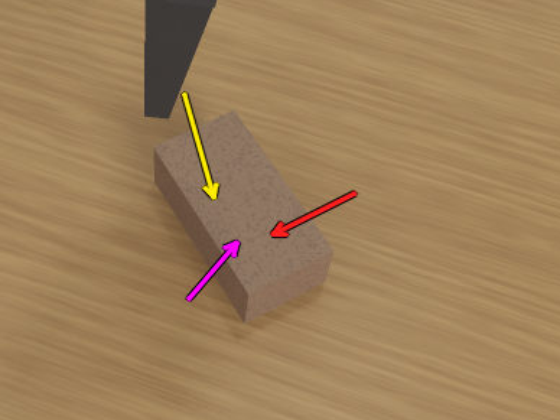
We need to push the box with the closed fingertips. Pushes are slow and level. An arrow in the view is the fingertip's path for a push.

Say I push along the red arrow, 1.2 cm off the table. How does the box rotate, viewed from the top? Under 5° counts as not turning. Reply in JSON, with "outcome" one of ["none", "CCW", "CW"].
{"outcome": "CW"}
